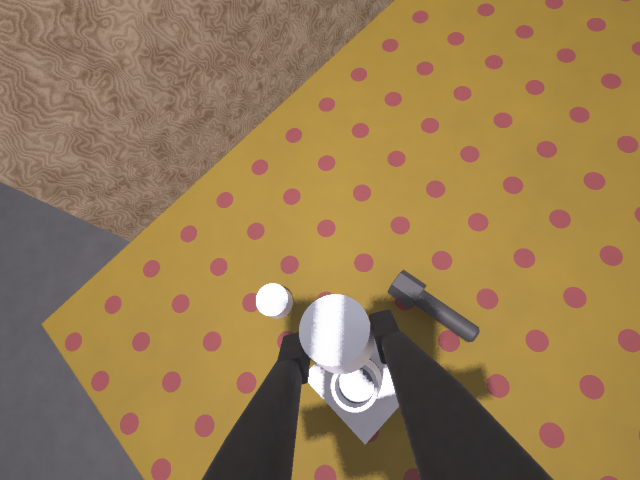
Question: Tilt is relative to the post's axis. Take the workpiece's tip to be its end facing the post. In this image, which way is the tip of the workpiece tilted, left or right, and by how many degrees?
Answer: Right, 4 degrees
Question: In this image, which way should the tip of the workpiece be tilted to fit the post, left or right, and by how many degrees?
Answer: Left, 4 degrees
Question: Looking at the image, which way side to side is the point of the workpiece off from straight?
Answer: Right
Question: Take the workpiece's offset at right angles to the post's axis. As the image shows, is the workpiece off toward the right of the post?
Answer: No
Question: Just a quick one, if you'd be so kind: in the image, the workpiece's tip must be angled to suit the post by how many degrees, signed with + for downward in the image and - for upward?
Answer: -11°
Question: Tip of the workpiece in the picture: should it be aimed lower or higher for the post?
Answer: higher
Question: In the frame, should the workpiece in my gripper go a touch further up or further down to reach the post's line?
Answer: down
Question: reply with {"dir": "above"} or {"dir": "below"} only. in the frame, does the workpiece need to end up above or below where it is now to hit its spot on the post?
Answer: {"dir": "below"}
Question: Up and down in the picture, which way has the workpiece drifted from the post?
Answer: Up
